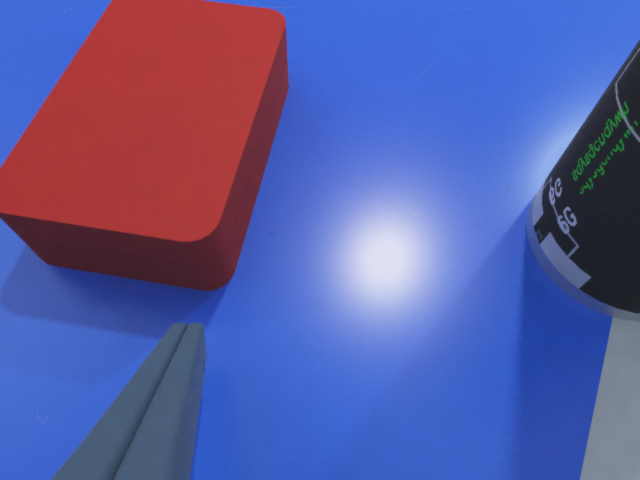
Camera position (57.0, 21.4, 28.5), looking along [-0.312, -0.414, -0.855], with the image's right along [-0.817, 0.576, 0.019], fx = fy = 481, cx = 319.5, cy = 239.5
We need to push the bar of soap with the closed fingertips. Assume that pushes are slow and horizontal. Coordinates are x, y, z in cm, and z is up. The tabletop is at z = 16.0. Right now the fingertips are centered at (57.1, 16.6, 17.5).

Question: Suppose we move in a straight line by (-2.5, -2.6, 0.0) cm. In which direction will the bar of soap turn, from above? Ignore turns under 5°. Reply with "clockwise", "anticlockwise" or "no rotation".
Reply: anticlockwise

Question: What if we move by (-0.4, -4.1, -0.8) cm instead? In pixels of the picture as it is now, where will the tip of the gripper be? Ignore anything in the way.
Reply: (143, 229)
